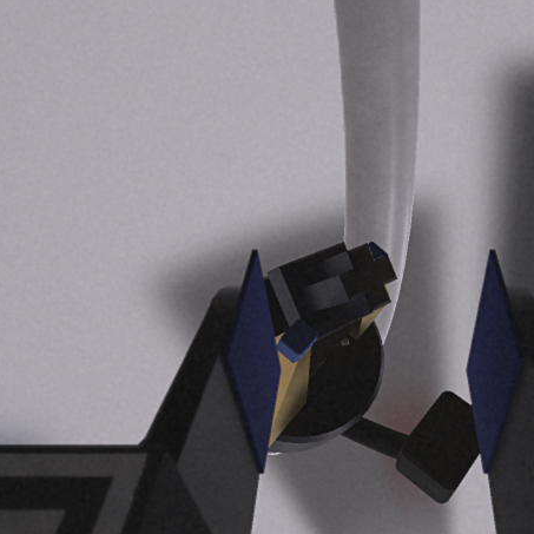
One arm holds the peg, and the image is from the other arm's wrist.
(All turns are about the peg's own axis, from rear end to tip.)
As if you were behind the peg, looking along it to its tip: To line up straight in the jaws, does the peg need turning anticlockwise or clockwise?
Clockwise
